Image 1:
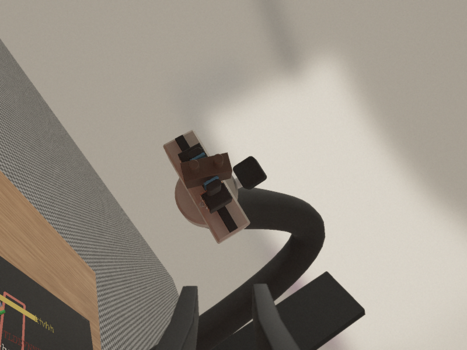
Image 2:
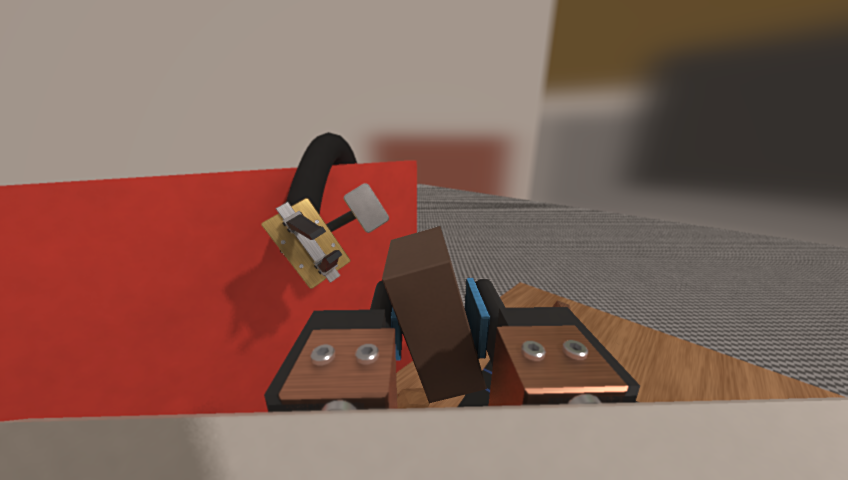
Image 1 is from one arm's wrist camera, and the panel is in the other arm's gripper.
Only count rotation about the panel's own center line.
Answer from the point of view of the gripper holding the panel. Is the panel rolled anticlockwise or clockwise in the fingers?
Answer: Anticlockwise

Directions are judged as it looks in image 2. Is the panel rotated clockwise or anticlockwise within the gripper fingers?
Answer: Anticlockwise

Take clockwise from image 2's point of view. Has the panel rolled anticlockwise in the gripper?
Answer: Yes

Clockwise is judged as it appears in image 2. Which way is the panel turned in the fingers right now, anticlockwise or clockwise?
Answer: Anticlockwise
